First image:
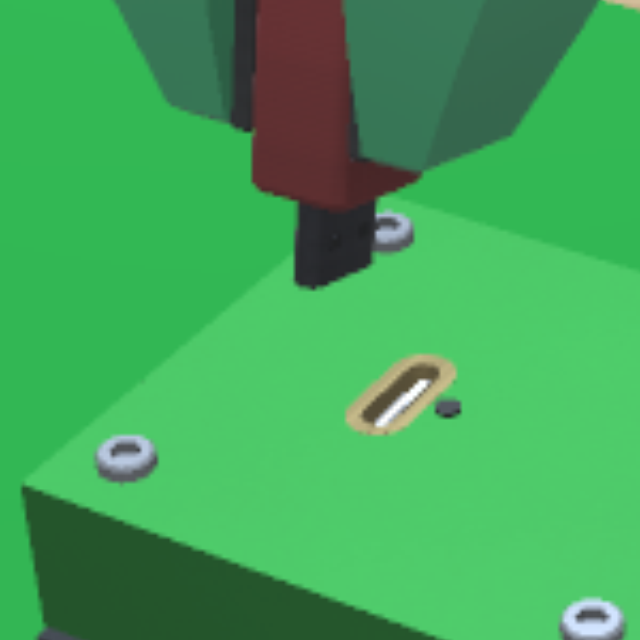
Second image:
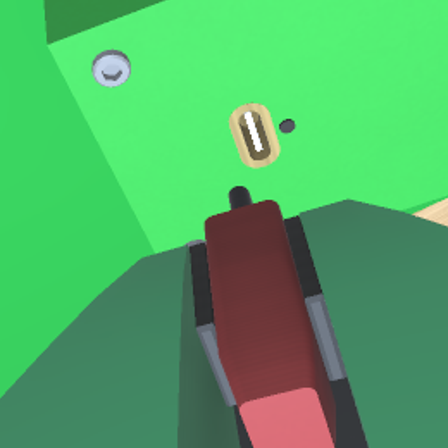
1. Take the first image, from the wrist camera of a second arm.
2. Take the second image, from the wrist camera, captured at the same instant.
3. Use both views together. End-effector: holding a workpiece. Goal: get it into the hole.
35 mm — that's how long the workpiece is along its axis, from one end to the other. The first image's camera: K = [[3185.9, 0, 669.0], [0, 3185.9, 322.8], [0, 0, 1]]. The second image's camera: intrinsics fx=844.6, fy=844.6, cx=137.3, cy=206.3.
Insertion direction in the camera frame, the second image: [-0.12, -0.69, 0.71]
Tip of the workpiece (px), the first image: (333, 274)
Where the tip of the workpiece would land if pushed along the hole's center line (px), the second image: (227, 156)
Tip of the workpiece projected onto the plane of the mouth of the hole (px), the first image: (344, 391)
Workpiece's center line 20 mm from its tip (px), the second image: (266, 318)
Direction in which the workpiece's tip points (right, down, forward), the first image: [-0.08, 0.93, 0.35]
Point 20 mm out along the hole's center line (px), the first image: (383, 169)
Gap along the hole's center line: 11 mm

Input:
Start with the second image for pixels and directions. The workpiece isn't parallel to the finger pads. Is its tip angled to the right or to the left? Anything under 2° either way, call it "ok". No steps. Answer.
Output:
ok
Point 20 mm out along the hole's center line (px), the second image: (295, 252)

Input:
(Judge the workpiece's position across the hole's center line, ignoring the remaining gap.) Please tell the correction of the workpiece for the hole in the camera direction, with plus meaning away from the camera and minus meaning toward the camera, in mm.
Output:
-2 mm

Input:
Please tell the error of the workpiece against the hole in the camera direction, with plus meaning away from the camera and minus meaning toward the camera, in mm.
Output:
+2 mm

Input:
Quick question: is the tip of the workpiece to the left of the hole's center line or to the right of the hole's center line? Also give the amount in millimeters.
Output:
Left, 4 mm

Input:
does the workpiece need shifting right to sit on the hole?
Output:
yes

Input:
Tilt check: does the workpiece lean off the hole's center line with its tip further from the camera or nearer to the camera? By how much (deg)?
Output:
Further, 15°

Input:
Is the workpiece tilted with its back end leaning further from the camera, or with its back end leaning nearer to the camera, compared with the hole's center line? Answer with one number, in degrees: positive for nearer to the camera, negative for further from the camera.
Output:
+15
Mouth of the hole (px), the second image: (254, 136)
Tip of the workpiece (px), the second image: (245, 213)
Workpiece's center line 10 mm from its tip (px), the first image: (339, 145)

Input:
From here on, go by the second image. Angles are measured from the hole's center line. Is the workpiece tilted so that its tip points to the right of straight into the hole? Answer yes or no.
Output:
yes

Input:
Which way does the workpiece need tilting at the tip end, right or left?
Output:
Left
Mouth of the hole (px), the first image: (401, 394)
